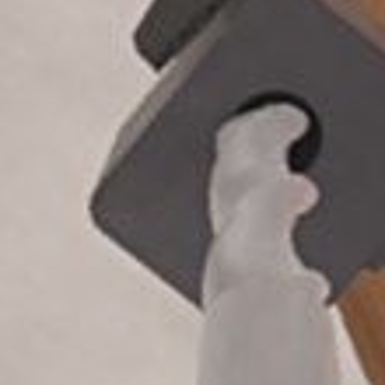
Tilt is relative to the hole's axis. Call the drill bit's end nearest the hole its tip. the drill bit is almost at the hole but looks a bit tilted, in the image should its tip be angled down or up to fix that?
its tip should be angled down.

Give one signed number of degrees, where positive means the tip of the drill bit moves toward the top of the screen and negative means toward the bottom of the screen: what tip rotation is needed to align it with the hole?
-3

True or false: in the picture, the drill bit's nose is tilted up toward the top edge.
True

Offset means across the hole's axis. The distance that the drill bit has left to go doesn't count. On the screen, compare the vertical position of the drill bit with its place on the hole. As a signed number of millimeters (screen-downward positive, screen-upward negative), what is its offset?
-1.8 mm

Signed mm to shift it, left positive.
-1.8 mm

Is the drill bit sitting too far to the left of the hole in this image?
Yes

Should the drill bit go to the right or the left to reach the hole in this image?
The right
